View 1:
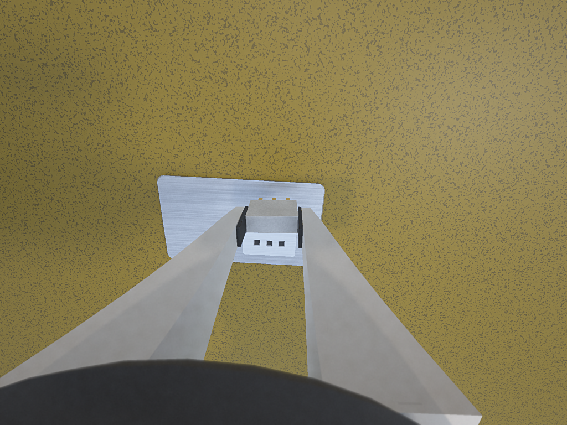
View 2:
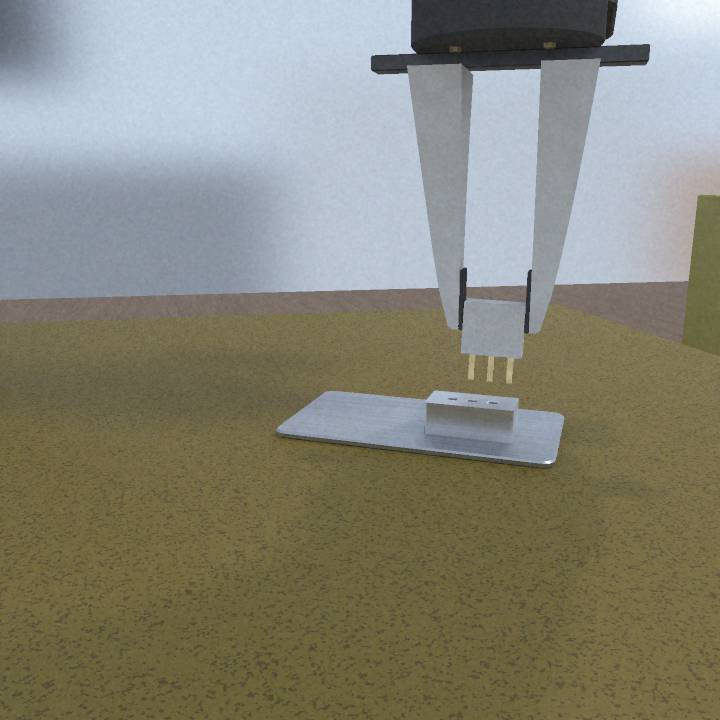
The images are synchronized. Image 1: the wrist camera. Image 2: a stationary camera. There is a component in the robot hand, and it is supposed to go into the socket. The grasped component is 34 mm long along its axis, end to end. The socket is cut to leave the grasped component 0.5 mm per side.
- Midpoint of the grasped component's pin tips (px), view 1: (274, 199)
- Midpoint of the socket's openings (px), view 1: (269, 243)
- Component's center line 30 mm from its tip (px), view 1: (272, 221)
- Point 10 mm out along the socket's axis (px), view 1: (268, 251)
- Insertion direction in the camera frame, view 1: [0.02, -0.40, 0.92]
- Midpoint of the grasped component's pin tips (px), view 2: (489, 380)
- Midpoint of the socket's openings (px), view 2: (472, 400)
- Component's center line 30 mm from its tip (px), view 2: (495, 311)
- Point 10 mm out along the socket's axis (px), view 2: (473, 375)
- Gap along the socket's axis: 0.4 mm
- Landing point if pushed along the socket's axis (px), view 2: (489, 381)
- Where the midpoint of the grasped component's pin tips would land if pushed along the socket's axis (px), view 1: (274, 199)
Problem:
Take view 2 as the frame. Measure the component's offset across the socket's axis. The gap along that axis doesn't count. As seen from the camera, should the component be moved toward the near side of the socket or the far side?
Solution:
near
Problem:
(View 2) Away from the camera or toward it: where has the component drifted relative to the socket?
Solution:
Away from it
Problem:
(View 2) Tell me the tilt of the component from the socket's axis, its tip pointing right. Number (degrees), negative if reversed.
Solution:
-1
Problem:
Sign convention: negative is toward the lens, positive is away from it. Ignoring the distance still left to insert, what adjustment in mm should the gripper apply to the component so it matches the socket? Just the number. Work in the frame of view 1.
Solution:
30.5
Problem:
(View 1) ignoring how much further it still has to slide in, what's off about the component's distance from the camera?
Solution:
it's too close
